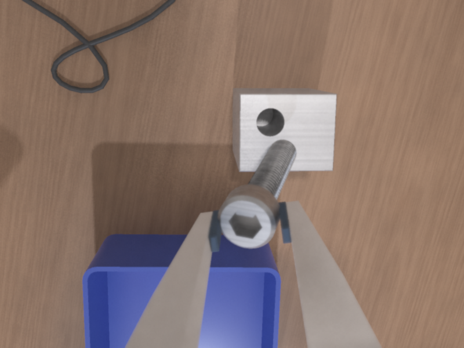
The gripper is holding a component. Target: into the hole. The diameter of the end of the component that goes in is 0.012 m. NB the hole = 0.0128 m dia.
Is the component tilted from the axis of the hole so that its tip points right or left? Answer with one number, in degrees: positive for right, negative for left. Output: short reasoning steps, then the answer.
Tip at (283, 151)
50 mm back along its center line: (256, 203)
If it were straight, that would be at (306, 178)
The difference has a component of 48.2 px left
At about 3.0 px/mm, that's 48.2 / 3.0 = 16.1 mm
Its tail end leans asin(16.1 / 50) = 19° that way, so its tip points right
Answer: +19
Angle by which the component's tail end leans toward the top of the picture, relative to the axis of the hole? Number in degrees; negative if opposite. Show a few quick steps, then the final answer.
Tip at (283, 151)
50 mm back along its center line: (256, 203)
If it were straight, that would be at (306, 178)
The difference has a component of 27.0 px toward the bottom of the picture
At about 2.93 px/mm, that's 27.0 / 2.93 = 9.2 mm
Its tail end leans asin(9.2 / 50) = 11° that way, so its tip points toward the top of the picture
Answer: -11
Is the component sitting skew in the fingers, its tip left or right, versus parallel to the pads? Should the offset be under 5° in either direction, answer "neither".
right
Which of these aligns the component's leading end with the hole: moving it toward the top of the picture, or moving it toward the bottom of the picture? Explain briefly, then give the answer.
Tip at (283, 151), hole at (270, 122)
Gap along the axis ≈ 13.0 mm
Pushed straight in, it lands at (278, 147)
Its miss has a component of 24.8 px toward the bottom of the picture
Scale that way ≈ 2.2 px/mm
Offset = 24.8 / 2.2 = 11.3 mm
Answer: up
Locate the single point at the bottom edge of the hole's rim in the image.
(270, 136)
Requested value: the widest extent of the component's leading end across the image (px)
27 px
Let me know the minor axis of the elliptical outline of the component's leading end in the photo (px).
25 px
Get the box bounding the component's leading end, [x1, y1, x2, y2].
[270, 139, 296, 164]
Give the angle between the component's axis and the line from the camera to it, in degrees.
23°
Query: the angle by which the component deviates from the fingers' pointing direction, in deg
14°
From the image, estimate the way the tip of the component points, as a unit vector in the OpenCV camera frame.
[0.28, -0.38, 0.88]
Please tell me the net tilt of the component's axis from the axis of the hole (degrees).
22°
